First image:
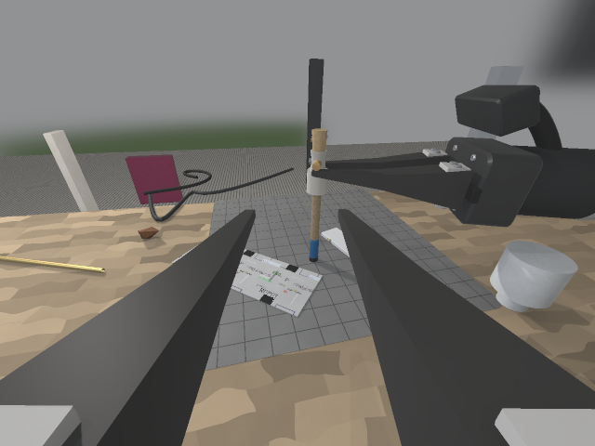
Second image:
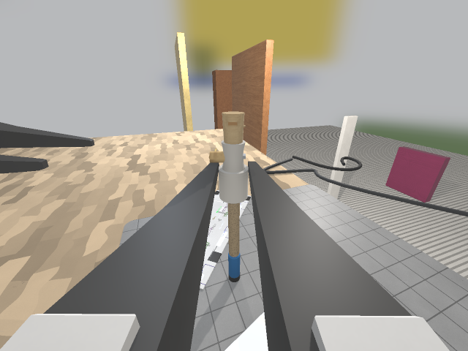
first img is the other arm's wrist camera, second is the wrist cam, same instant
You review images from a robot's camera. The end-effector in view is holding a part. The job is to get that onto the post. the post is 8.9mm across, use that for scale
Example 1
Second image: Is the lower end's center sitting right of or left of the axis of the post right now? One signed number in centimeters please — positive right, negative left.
-0.01

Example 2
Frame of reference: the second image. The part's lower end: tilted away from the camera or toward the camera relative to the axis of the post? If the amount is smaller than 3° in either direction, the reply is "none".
none

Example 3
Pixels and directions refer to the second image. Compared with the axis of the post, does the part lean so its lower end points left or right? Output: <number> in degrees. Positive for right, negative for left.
0
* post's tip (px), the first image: (316, 194)
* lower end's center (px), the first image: (316, 191)
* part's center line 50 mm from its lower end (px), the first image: (319, 139)
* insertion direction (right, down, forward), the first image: [-0.01, 0.87, 0.50]
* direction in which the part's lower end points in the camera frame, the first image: [-0.01, 0.87, 0.50]
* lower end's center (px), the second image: (233, 196)
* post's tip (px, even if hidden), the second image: (233, 199)
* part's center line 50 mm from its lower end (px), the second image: (233, 126)
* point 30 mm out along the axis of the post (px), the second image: (233, 161)
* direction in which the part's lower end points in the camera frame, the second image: [0.00, 0.91, 0.40]
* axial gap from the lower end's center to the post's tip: 0.33 cm
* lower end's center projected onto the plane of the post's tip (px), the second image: (233, 199)
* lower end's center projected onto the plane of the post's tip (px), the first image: (316, 194)
